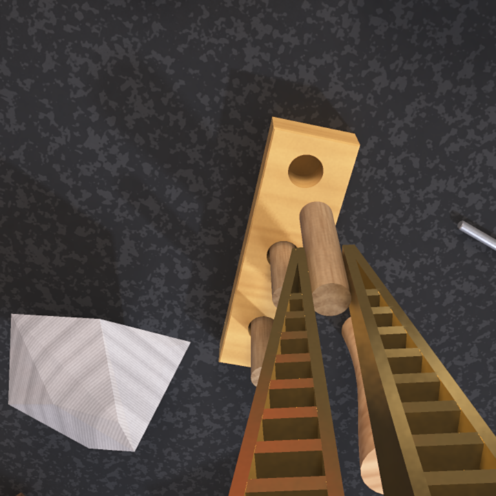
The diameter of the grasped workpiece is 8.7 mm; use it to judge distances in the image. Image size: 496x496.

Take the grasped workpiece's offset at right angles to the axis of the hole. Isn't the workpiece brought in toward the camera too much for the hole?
No

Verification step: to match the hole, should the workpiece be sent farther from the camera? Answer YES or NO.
NO

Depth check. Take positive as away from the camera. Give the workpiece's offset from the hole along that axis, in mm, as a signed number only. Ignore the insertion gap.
+1.2

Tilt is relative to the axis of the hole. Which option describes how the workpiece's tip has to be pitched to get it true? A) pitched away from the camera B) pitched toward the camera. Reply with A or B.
A

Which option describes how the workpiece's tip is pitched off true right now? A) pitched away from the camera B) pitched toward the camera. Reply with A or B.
B

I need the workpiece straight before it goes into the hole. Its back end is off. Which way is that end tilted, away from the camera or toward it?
Away from the camera.
